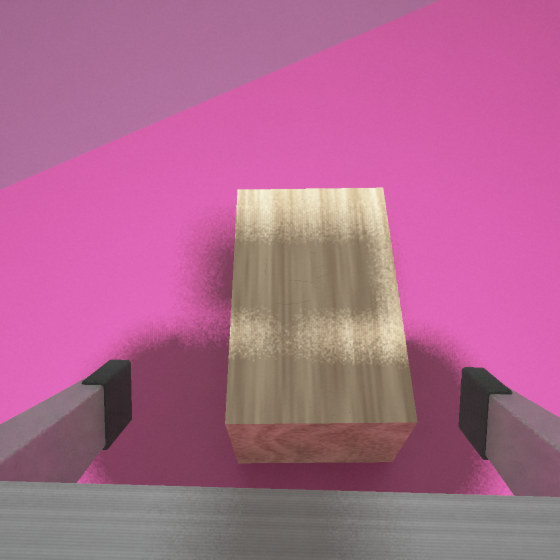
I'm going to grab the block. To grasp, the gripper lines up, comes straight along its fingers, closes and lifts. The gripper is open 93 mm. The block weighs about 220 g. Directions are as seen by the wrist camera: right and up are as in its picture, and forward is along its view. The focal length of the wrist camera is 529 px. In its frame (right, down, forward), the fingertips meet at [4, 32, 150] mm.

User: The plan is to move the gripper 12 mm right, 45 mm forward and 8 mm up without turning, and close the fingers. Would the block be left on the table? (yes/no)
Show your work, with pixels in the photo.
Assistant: Open fingertips: [198, 343] and [451, 348]
Their height above the table: 51 mm
Way in: clear.
The fingers overlap it by 8 mm from their tips.
Width at the pads: 64 mm
Once gripped, the pads press on it head-on.
Weight: about 220 g
Center of mass: [312, 321]
The pads can hold that.
Answer: no
